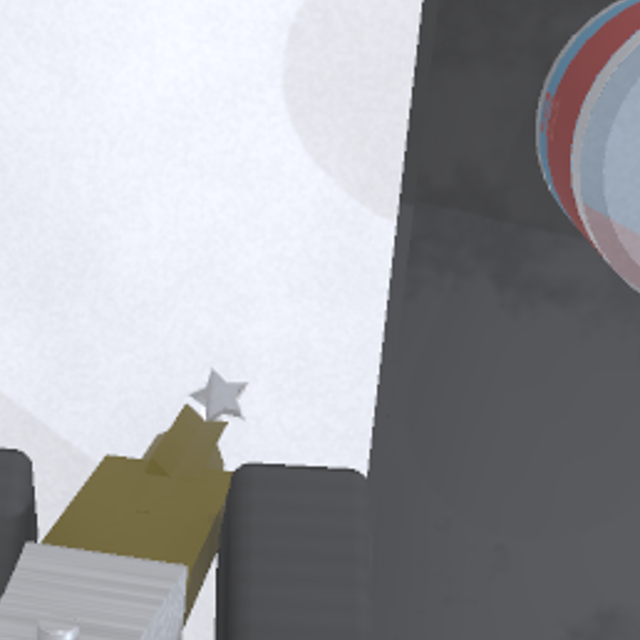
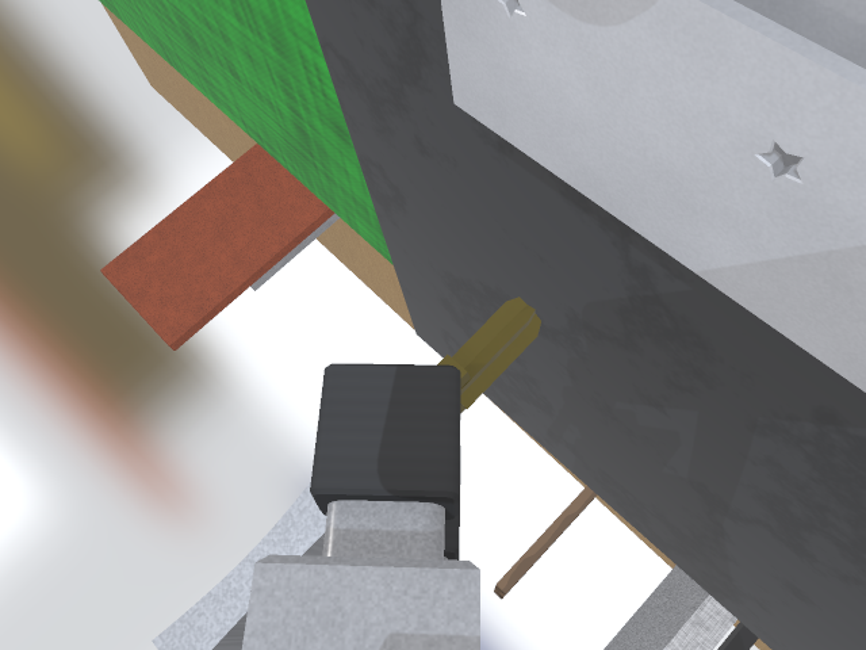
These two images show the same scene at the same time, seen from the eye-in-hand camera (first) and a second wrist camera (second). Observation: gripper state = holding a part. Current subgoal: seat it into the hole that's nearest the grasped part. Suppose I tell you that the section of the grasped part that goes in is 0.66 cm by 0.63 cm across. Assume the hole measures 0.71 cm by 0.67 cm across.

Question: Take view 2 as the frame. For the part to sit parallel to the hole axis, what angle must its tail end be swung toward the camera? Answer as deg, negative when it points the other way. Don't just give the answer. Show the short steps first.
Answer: Tip at (528, 308)
50 mm back along its center line: (264, 581)
If it were straight, that would be at (251, 579)
The difference has a component of 6.1 px away from the camera
At about 1.34 px/mm, that's 6.1 / 1.34 = 4.6 mm
Its tail end leans asin(4.6 / 50) = 5° that way, so its tip points toward the camera
Final answer: +5
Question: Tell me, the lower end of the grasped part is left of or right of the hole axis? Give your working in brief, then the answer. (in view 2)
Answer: Tip at (528, 308), hole at (780, 163)
Gap along the axis ≈ 42.2 mm
Pushed straight in, it lands at (719, 121)
Its miss has a component of 72.9 px left
Scale that way ≈ 6.85 px/mm
Offset = 72.9 / 6.85 = 10.6 mm
Final answer: left
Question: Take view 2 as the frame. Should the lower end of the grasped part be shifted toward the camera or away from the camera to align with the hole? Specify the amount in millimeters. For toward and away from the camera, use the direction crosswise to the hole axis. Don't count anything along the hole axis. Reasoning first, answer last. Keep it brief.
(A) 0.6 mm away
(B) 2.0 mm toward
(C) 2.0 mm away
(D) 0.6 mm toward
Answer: View 2: tip at (528, 308), hole at (780, 163)
View 1: tip at (199, 433), hole at (218, 399)
Let g be the gap along the axis, d the offset away from view 2's camera, and s the offset to the right in view 2
s ≈ -10.6 mm
In view 2 it looks 33.9 mm out along the axis: 0.78 g + 0.62 d + 0.03 s = 33.9
In view 1 it looks -0.9 mm across the axis (right is positive): -0.99 d - 0.1 s = -0.9
Solving: g = 42.3 mm, d = 2.0 mm
Final answer: B
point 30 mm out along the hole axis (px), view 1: (194, 492)
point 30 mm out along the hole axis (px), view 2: (648, 300)
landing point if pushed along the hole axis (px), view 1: (233, 314)
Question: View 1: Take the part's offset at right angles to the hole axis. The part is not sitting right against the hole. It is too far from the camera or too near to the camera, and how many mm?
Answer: Too near to the camera, by 10.8 mm.
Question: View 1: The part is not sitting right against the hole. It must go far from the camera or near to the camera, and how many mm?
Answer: Far from the camera, by 10.8 mm.
